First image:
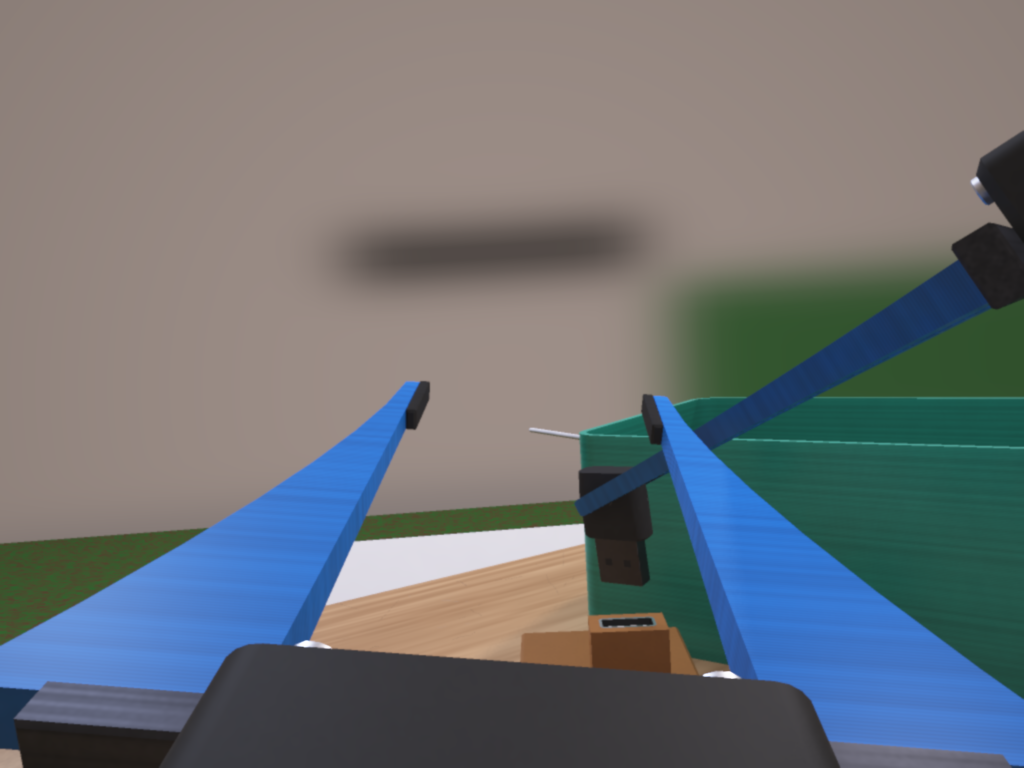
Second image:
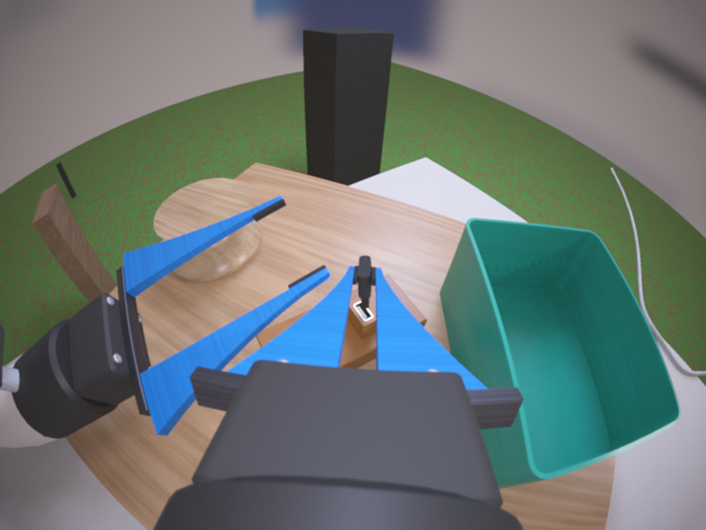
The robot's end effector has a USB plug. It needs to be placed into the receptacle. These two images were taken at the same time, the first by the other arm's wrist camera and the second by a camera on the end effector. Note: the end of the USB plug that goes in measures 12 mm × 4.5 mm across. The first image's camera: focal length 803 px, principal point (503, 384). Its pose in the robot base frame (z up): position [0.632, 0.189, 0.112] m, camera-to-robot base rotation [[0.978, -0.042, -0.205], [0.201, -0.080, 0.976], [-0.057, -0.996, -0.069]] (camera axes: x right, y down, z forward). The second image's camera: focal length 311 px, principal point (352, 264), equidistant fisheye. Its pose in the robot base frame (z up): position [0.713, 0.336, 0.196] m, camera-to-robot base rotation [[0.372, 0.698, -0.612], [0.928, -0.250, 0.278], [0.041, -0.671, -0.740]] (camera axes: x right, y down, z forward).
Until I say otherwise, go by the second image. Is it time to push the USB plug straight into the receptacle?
Not yet. Swing the USB plug's top 5.7° right and 2.5° to the near side, pivoting on its tip. Turn it 35.2° counterclockwise, as seen from its top. Shift the USB plug 1 mm left. Then push it straight in.
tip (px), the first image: (625, 581)
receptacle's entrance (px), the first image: (627, 622)
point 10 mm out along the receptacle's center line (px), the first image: (625, 583)
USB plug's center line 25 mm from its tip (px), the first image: (611, 485)
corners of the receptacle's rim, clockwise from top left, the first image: (601, 619), (651, 617), (654, 625), (602, 627)
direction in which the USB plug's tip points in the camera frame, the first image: [0.15, 0.98, 0.12]
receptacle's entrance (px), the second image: (363, 310)
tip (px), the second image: (365, 300)
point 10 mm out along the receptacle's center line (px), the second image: (364, 301)
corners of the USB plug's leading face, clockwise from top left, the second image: (362, 292), (369, 293), (369, 308), (361, 308)
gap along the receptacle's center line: 10 mm
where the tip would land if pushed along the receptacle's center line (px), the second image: (364, 310)
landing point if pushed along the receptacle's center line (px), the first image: (627, 621)
